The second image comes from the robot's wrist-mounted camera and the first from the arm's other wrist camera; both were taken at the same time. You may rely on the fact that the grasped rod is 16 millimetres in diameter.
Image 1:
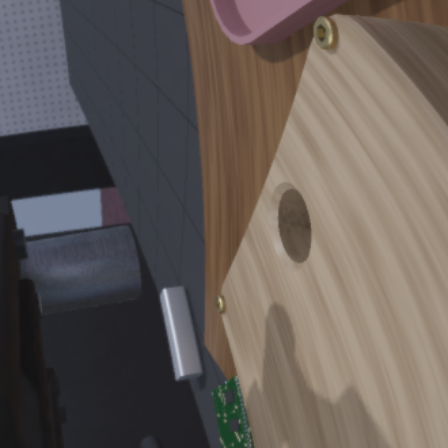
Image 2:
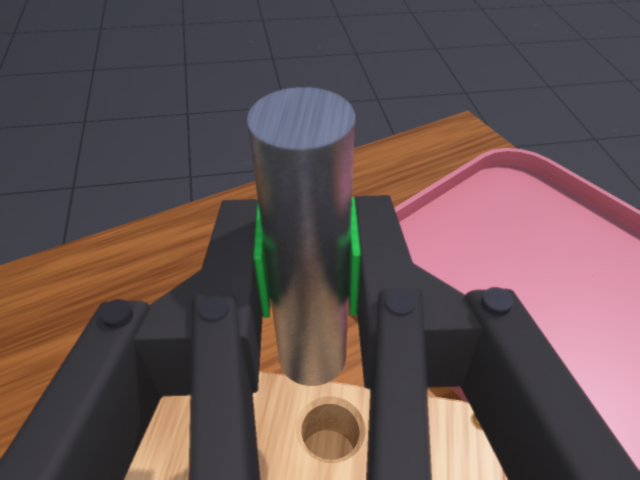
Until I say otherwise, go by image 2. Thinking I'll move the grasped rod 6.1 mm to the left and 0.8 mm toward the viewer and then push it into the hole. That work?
Not yet. That move goes the wrong way. Swing the grasped rod's tail end 3 degrees to the right, pivoting on its tip. Shift the grasped rod 6.1 mm to the right and 0.8 mm toward the viewer. Then guide it straight in.
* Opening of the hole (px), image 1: (288, 226)
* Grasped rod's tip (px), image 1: (133, 261)
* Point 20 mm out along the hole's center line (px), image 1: (208, 237)
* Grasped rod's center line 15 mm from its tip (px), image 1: (65, 273)
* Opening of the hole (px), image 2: (330, 428)
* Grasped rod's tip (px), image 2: (312, 355)
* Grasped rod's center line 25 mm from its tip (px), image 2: (309, 289)
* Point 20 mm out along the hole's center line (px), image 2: (334, 393)
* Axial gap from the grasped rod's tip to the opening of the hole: 36.0 mm
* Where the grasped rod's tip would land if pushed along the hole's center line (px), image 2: (309, 423)
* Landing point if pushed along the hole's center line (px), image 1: (280, 241)
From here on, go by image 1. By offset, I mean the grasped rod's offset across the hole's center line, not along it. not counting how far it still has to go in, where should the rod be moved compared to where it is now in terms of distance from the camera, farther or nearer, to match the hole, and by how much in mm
nearer, 5.4 mm
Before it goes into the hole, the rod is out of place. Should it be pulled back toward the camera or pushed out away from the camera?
Pulled back
